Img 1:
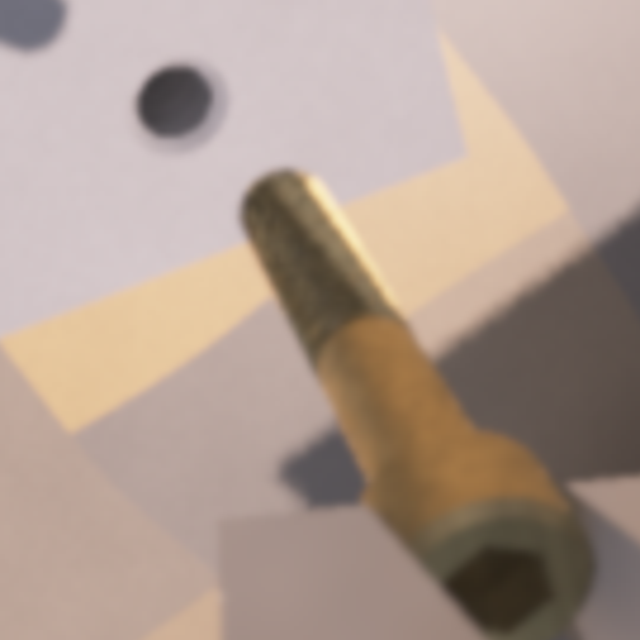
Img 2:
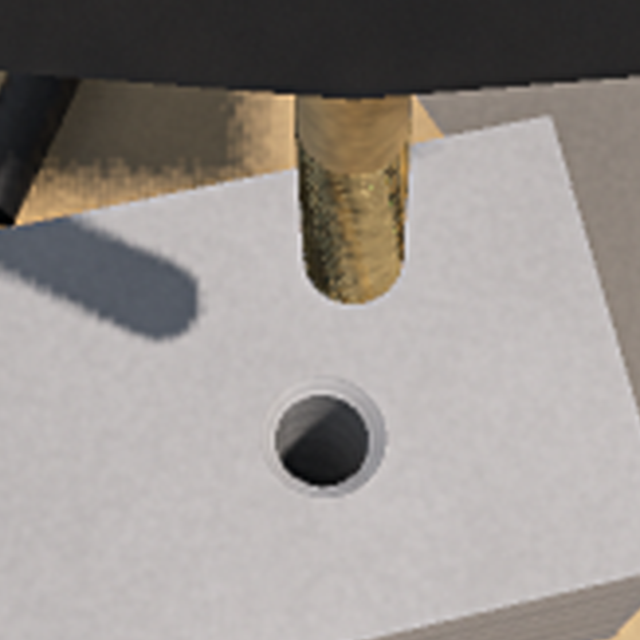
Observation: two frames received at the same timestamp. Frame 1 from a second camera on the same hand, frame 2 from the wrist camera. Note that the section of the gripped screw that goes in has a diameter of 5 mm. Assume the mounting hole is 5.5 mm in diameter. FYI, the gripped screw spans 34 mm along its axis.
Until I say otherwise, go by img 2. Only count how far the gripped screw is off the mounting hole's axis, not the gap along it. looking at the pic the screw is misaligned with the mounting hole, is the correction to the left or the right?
to the right

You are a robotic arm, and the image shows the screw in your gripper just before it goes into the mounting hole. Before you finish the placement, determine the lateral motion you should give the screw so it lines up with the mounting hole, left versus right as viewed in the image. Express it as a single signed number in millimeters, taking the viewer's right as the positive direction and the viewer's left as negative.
+0.9 mm

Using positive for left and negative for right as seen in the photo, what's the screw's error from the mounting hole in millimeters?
+0.9 mm

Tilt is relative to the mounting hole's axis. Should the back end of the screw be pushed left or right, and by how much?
Right, 4.7°

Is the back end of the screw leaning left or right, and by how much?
Left, 4.7°

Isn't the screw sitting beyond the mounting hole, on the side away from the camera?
Yes

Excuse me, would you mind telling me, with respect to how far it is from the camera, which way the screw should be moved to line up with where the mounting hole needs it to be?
Nearer the camera

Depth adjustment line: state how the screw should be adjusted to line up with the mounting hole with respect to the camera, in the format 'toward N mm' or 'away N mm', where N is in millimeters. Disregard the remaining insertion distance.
toward 2.5 mm

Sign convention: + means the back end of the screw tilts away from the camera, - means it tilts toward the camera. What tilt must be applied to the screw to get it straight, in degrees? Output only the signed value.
+1.5

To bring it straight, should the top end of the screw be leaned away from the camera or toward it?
Lean it 1.5 degrees away from the camera.
